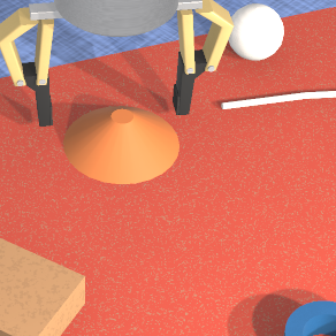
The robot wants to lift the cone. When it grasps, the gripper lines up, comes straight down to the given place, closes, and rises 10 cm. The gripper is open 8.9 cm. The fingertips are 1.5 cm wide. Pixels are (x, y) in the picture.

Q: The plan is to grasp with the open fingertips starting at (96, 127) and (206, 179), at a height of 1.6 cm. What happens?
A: A finger hits the cone on the way in.
